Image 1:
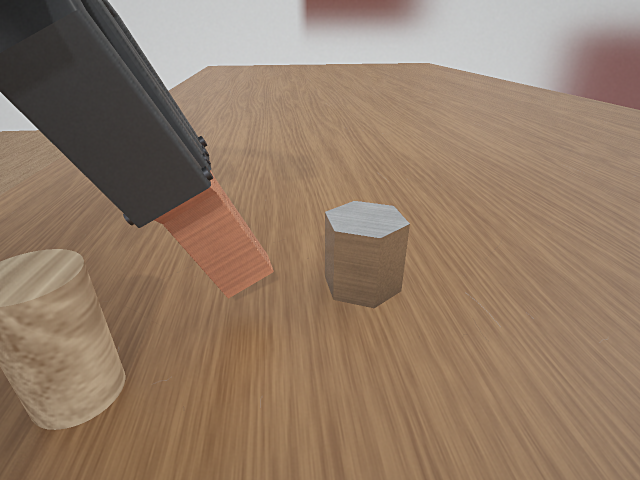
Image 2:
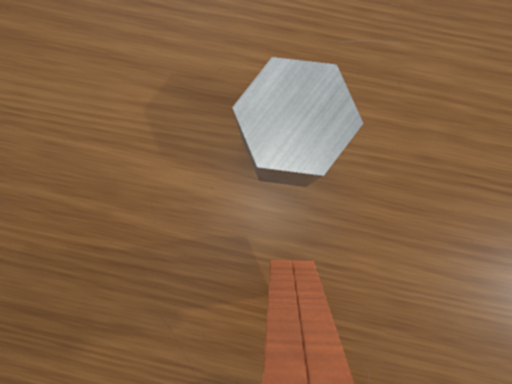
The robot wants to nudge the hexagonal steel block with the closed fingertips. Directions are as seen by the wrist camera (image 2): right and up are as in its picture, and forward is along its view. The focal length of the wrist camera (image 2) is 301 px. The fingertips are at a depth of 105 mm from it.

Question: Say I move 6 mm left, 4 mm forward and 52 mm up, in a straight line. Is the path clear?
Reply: No.

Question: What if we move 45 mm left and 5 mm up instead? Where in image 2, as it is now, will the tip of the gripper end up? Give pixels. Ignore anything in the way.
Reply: [159, 274]

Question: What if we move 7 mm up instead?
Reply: [289, 269]
